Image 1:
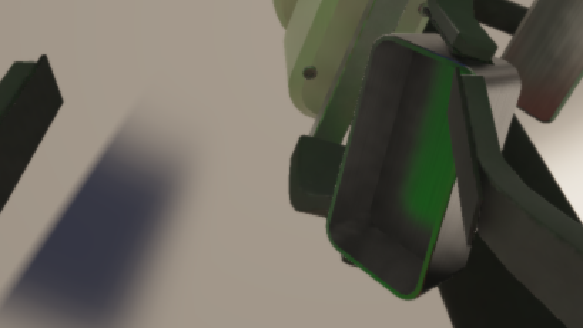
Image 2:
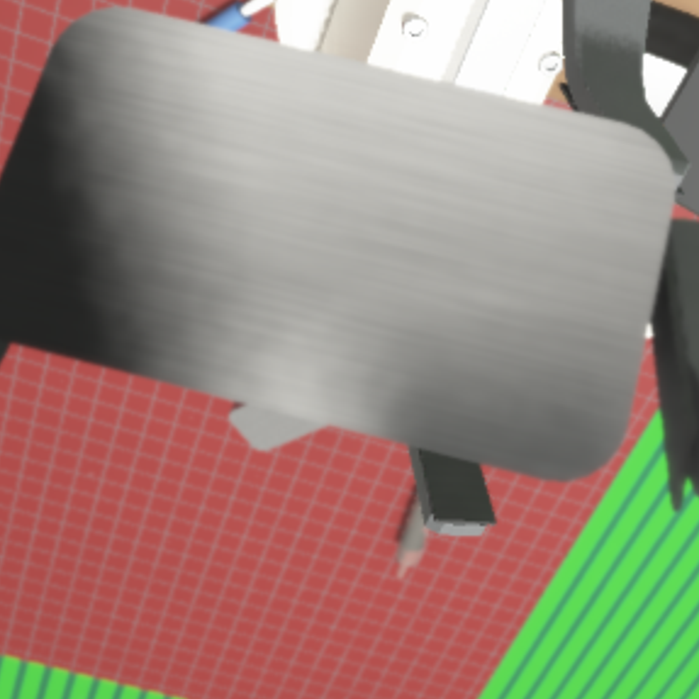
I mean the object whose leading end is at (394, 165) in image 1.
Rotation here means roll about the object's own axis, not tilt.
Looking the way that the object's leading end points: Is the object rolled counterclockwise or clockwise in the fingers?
clockwise

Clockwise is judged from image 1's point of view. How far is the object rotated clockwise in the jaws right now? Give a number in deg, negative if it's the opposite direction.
-12
